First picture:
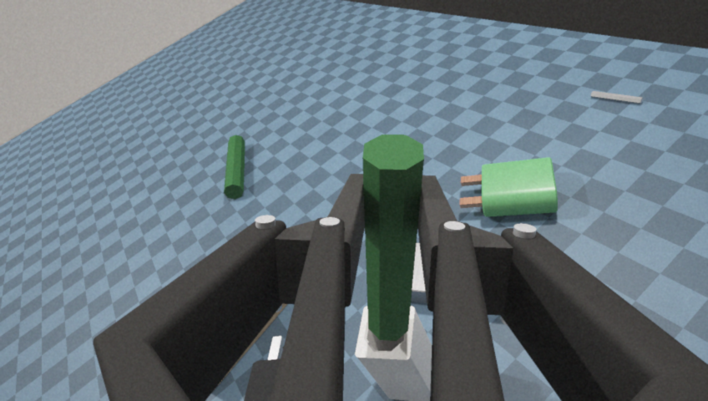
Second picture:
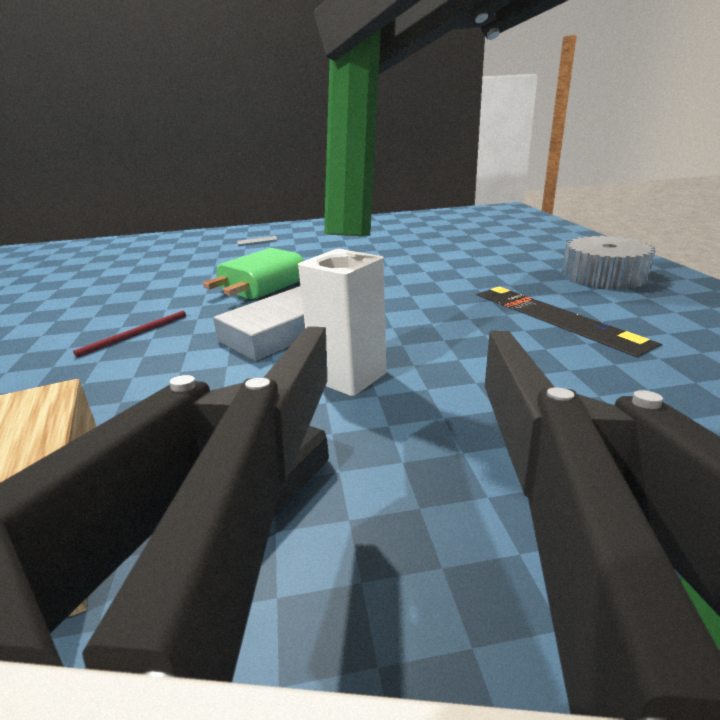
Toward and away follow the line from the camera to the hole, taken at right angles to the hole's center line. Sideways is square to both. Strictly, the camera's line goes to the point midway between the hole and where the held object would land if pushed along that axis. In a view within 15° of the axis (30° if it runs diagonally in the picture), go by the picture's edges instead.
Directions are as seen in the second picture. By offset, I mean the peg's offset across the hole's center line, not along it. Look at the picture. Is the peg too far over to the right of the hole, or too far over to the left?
right
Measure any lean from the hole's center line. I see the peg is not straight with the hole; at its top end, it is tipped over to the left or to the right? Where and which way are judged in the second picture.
It is tipped to the right.
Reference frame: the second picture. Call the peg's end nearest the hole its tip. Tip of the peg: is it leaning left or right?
Left.
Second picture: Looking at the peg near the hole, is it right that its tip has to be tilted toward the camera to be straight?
No
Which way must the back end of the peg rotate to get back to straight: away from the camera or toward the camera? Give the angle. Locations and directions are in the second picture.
Toward the camera, 16°
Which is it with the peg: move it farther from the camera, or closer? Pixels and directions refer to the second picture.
Move it closer to the camera, 3 mm.
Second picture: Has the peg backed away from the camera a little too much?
Yes
